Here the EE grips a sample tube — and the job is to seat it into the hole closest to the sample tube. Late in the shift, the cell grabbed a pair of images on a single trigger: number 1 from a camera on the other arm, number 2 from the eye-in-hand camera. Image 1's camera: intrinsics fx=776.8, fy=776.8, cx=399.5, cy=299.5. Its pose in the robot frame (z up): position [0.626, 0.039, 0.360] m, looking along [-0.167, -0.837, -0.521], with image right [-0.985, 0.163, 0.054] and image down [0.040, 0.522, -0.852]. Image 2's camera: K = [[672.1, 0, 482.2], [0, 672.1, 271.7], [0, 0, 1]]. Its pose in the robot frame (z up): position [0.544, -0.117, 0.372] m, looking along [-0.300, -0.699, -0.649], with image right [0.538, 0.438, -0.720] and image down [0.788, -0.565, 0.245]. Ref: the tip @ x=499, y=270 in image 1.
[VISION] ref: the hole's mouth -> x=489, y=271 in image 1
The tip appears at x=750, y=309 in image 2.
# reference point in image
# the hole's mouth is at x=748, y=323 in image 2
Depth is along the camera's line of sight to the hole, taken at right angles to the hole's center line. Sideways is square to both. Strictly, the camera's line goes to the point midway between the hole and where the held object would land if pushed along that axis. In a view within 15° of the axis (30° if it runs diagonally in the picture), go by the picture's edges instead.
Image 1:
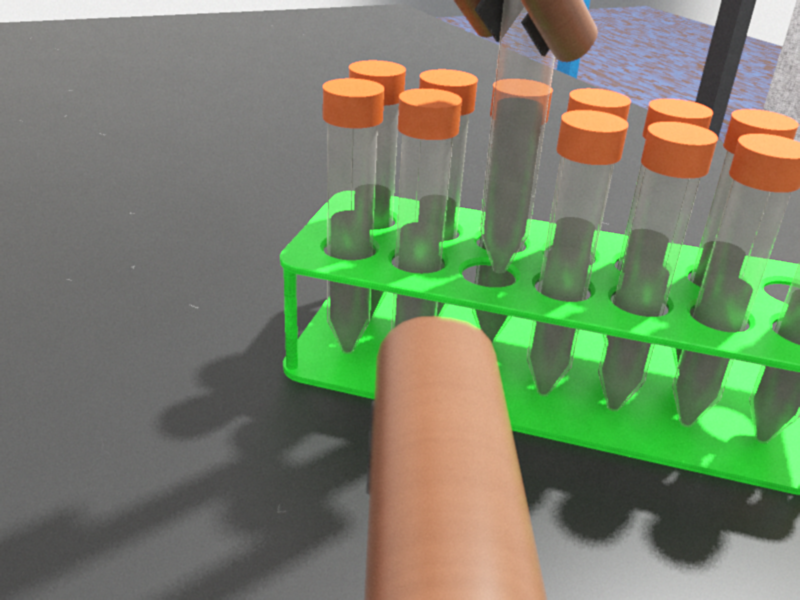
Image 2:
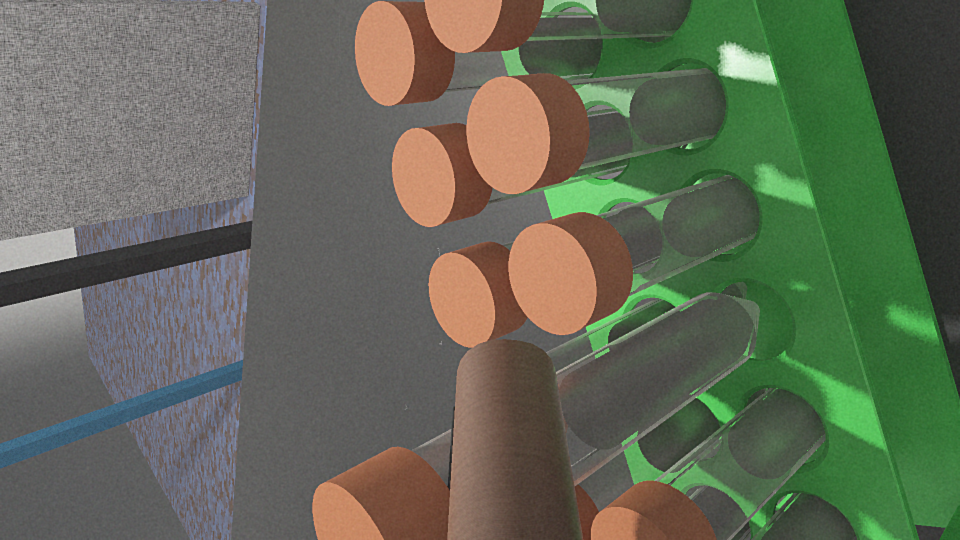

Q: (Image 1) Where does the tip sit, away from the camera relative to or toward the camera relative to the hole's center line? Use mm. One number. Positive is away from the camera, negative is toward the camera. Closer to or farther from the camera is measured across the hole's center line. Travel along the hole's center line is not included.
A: -4.1

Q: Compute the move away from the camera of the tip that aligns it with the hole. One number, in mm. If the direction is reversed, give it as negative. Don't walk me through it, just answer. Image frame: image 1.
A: 4.1

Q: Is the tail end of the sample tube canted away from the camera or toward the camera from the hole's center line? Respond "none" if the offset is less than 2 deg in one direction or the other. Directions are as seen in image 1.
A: none

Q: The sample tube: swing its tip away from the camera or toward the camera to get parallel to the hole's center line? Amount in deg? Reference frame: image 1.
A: 0.5 deg away
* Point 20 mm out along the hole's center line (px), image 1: x=495, y=225
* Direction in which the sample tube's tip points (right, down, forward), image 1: [-0.04, 0.86, 0.51]
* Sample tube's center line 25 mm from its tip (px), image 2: x=699, y=341
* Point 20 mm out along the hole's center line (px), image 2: x=709, y=347
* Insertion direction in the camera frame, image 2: [0.72, -0.24, 0.65]
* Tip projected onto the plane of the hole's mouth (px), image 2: x=756, y=305
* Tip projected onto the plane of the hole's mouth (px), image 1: x=498, y=278
